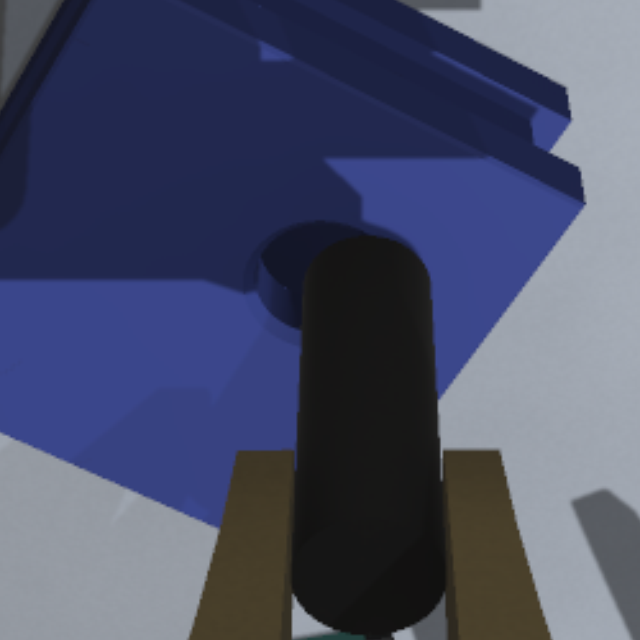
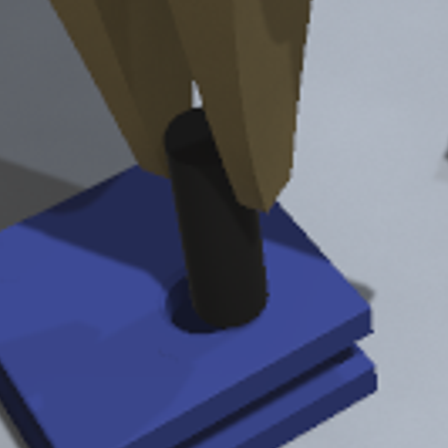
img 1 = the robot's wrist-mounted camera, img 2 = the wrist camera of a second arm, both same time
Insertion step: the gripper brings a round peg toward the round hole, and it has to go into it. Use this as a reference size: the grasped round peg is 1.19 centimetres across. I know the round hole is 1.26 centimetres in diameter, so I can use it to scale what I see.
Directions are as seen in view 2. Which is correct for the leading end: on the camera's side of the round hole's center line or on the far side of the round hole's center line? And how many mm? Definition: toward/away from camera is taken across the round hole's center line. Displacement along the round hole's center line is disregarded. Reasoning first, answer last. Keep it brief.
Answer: View 2: leading end at (230, 296), round hole at (204, 297)
View 1: leading end at (367, 288), round hole at (321, 286)
Let g be the gap along the axis, d the offset away from view 2's camera, and s the offset to the right in view 2
s ≈ 3.9 mm
In view 2 it looks -0.6 mm out along the axis: 0.64 g + 0.76 d - 0.01 s = -0.6
In view 1 it looks 0.0 mm out along the axis: 0.59 g - 0.61 d - 0.52 s = 0.0
Solving: g = 1.4 mm, d = -1.9 mm
So: Camera's side, 1.9 mm

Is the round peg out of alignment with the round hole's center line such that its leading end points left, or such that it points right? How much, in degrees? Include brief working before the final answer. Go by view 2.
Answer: Leading end at (230, 296)
30 mm back along its center line: (209, 162)
If it were straight, that would be at (208, 160)
The difference has a component of 1.3 px right
At about 7.07 px/mm, that's 1.3 / 7.07 = 0.2 mm
Its back end leans asin(0.2 / 30) = 0° that way
So: 0°

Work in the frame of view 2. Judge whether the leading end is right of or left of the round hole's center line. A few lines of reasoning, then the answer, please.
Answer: Leading end at (230, 296), round hole at (204, 297)
Gap along the axis ≈ 1.4 mm
Pushed straight in, it lands at (231, 302)
Its miss has a component of 25.4 px right
Scale that way ≈ 6.49 px/mm
Offset = 25.4 / 6.49 = 3.9 mm
So: Right
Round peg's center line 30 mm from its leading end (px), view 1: (368, 524)
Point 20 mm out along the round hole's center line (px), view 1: (313, 430)
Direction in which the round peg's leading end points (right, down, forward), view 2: [0.07, 0.74, 0.66]
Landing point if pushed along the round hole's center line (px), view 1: (367, 279)
